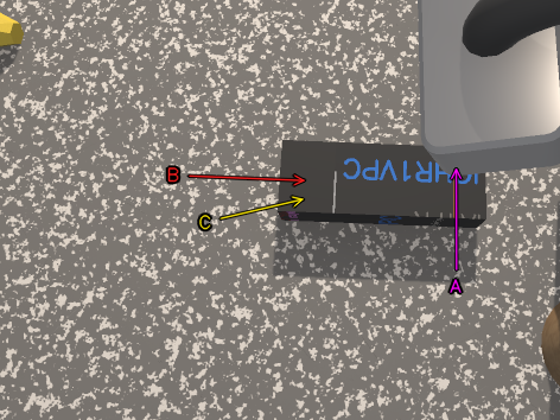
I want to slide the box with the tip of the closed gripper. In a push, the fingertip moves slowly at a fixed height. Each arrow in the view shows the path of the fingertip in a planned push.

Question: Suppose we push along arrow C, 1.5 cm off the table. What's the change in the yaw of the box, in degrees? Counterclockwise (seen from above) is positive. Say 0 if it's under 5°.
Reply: 0
